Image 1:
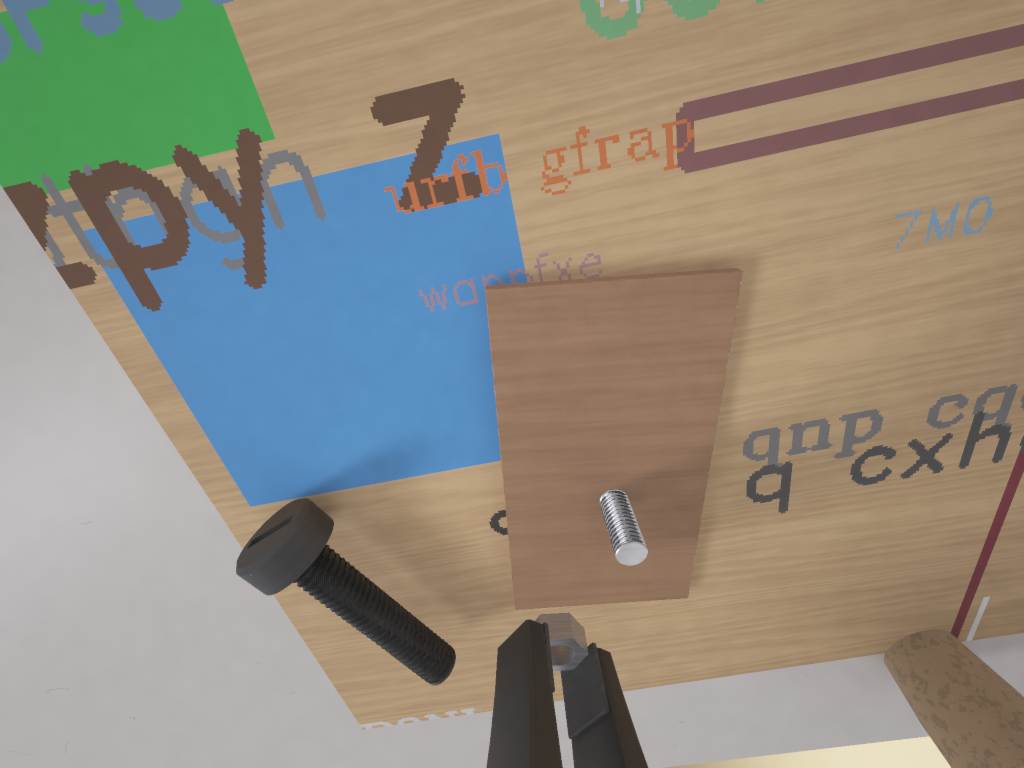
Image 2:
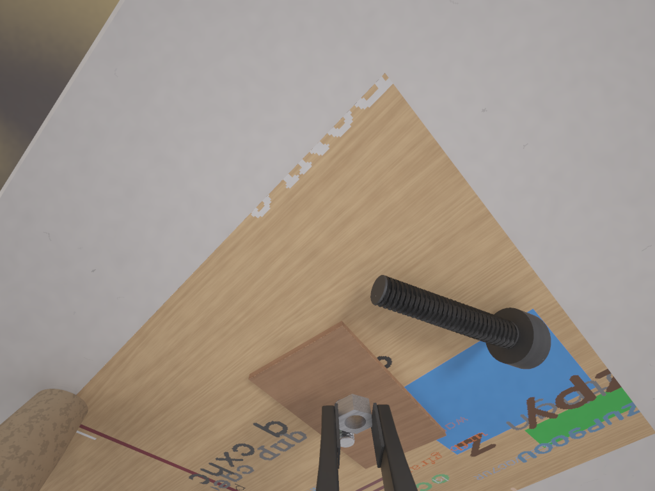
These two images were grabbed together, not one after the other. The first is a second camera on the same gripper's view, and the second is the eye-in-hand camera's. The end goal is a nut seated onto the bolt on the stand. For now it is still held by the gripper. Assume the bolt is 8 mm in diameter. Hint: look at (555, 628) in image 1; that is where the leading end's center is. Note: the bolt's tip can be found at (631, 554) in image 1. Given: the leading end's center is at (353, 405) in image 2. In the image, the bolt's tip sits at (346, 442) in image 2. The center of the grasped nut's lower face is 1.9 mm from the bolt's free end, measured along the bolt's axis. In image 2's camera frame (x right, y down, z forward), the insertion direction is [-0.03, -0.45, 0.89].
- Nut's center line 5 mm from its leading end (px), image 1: (557, 648)
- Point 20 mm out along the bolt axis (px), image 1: (658, 635)
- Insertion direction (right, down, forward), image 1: [-0.03, -0.45, 0.89]
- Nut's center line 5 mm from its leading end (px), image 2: (354, 417)
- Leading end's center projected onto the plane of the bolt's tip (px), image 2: (352, 401)
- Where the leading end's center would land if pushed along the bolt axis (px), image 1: (554, 621)
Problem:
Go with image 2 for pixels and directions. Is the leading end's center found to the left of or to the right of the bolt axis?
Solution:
Right
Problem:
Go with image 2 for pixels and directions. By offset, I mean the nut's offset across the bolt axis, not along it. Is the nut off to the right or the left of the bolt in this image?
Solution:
The right
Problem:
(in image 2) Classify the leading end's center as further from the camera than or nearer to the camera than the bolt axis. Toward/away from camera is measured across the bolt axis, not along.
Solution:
Nearer
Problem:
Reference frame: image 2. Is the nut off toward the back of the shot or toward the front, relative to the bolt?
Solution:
Toward the front
